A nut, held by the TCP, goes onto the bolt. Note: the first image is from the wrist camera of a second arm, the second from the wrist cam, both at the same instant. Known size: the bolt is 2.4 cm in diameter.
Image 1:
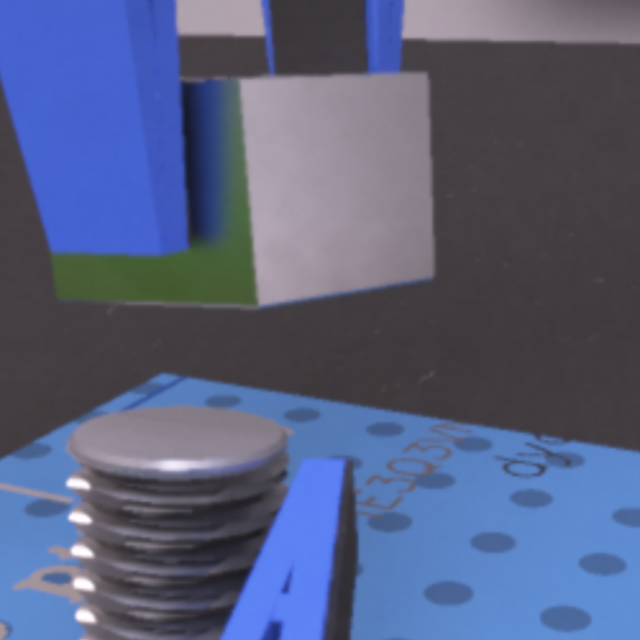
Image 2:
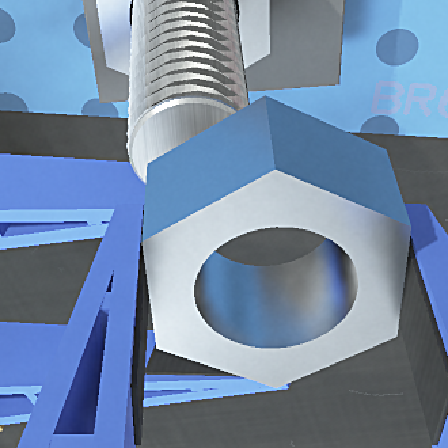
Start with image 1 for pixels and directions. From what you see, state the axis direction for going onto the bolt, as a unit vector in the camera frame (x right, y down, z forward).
[-0.05, 0.93, 0.36]
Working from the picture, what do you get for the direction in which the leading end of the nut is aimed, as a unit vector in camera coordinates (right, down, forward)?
[0.03, 0.93, 0.37]
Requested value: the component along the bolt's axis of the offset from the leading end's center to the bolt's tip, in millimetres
15.2 mm
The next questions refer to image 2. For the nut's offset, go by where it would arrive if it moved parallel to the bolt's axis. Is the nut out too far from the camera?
Yes
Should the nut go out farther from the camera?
No
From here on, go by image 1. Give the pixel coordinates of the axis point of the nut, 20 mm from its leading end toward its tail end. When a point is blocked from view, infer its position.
(228, 82)
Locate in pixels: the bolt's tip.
(180, 431)
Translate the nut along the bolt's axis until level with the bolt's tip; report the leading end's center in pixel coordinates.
(246, 408)
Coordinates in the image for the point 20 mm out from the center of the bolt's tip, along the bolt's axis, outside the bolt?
(174, 240)
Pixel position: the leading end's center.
(245, 275)
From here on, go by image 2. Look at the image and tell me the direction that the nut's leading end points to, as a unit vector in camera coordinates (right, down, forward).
[0.00, -0.66, 0.76]
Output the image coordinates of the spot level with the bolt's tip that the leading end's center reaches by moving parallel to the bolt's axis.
(258, 156)
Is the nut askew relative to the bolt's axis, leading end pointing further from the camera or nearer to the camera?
further
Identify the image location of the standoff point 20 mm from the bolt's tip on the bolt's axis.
(196, 227)
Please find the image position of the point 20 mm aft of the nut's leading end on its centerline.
(275, 289)
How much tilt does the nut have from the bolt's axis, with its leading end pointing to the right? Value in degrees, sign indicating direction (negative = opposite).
1
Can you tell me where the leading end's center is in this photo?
(266, 210)
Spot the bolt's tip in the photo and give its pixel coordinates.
(192, 153)
